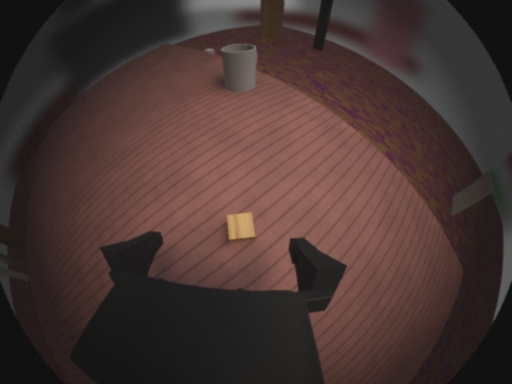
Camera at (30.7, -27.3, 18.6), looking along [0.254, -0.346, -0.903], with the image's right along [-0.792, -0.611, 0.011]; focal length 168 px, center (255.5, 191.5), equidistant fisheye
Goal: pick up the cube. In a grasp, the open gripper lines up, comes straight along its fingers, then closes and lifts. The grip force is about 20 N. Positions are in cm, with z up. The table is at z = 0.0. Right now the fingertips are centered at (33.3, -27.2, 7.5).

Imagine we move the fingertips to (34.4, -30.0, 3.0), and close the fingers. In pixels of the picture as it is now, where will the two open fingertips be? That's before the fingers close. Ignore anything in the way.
(196, 218) and (287, 220)

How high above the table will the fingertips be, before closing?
3.0 cm

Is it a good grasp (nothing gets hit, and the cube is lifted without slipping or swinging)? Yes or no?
No

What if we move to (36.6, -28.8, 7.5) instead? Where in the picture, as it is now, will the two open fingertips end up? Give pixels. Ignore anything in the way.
(153, 196) and (264, 198)

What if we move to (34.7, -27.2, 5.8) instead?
(163, 230) and (270, 236)
